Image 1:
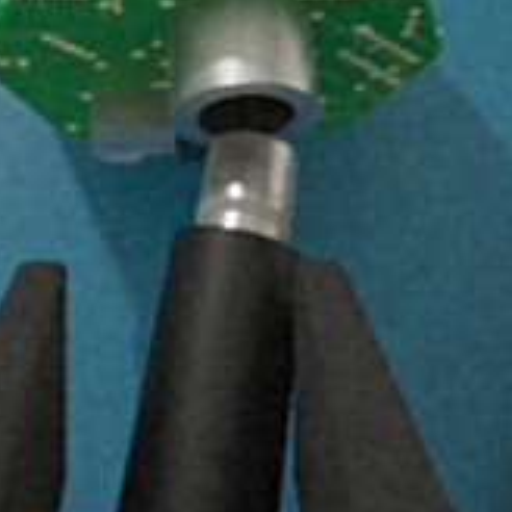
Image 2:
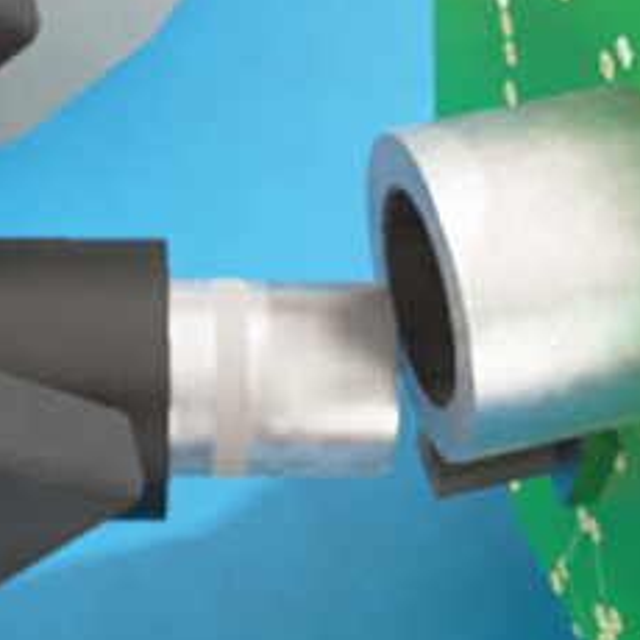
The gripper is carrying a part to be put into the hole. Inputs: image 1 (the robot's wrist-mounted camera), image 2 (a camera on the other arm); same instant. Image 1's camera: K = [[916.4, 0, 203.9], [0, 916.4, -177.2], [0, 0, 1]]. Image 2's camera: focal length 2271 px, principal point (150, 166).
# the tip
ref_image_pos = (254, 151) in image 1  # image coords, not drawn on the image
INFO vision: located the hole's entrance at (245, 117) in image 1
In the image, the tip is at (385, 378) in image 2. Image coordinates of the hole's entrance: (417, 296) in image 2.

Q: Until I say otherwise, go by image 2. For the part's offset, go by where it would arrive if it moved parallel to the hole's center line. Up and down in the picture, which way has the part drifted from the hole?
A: Down

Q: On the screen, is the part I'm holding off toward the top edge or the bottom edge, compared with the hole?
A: bottom

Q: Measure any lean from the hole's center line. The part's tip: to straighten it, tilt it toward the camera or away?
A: Away, by 6°.

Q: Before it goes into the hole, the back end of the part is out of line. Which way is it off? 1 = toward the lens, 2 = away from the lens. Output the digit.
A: 2

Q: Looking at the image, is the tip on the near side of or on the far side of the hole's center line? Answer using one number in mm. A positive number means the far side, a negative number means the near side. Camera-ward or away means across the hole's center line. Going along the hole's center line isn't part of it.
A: 4.6

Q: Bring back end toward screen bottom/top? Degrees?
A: Toward screen bottom, 12°

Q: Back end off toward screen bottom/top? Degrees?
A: Toward screen top, 12°
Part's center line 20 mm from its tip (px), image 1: (223, 347)
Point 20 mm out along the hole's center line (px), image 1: (263, 321)
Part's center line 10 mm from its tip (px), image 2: (186, 378)
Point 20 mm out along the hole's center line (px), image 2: (14, 383)
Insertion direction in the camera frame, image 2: [0.97, -0.20, 0.14]
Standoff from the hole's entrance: 1.4 mm
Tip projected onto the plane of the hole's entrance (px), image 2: (412, 373)
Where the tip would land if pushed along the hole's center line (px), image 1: (253, 139)

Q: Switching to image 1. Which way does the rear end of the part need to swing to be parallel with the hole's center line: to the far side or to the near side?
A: Far side

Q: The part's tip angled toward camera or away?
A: away

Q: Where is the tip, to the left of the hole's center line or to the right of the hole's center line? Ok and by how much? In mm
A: 0.6 mm right
